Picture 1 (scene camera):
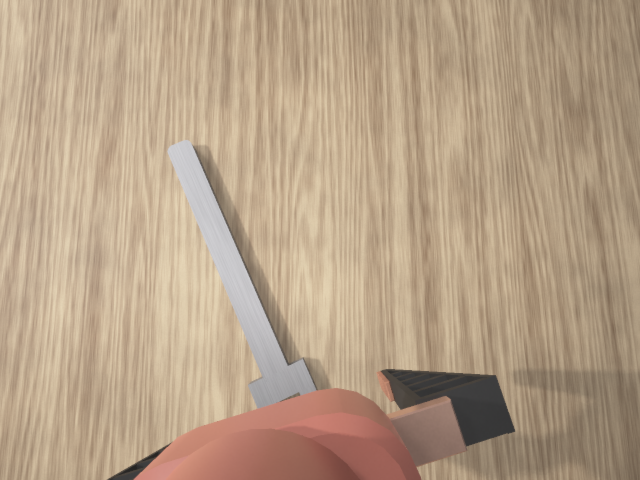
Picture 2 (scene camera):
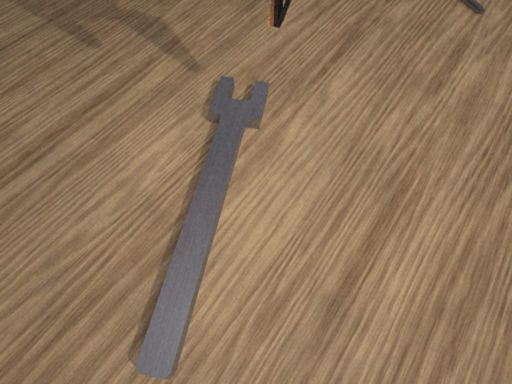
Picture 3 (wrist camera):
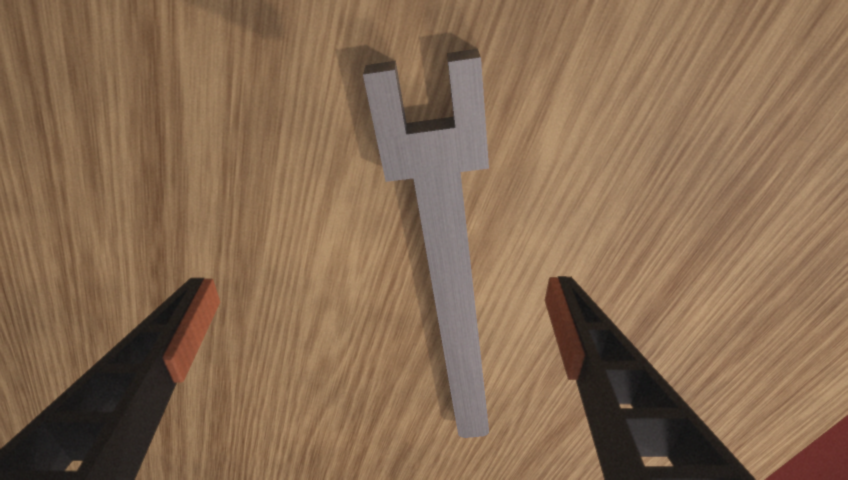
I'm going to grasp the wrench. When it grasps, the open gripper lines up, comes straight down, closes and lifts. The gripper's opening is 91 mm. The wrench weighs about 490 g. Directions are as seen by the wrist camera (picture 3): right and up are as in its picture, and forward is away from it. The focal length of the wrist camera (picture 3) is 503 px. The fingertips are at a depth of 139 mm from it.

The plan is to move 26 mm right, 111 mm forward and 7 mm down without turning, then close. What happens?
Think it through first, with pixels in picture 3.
Open fingertips: (362, 281) and (544, 280)
Their height above the table: 7 mm
Way in: clear.
The fingers overlap it by 4 mm from their tips.
Width at the pads: 20 mm
Once gripped, the pads press on it about 10° from head-on.
Weight: about 490 g
Center of mass: (452, 278), 1 mm horizontally from the middle of where it's gripped
The pads can hold that.
Answer: It's held firmly, and lifts cleanly.
